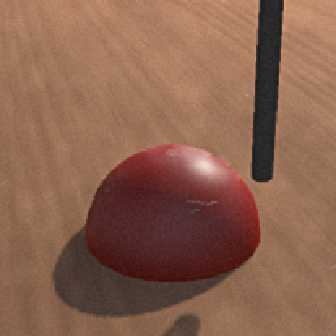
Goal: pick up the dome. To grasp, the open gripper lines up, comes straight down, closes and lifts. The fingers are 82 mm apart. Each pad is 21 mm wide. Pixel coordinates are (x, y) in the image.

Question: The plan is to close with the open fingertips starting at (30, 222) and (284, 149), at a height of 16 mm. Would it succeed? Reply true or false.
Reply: false
